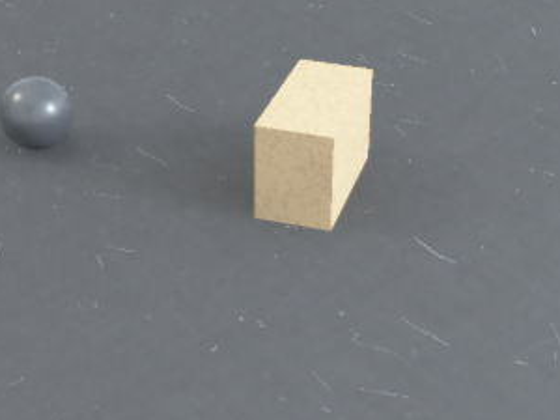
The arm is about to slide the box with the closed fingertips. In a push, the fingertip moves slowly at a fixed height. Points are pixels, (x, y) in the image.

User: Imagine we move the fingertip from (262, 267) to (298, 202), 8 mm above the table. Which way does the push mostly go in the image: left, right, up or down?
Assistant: up

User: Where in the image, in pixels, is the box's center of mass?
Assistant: (314, 141)

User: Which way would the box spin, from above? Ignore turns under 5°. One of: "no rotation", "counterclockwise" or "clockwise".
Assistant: no rotation
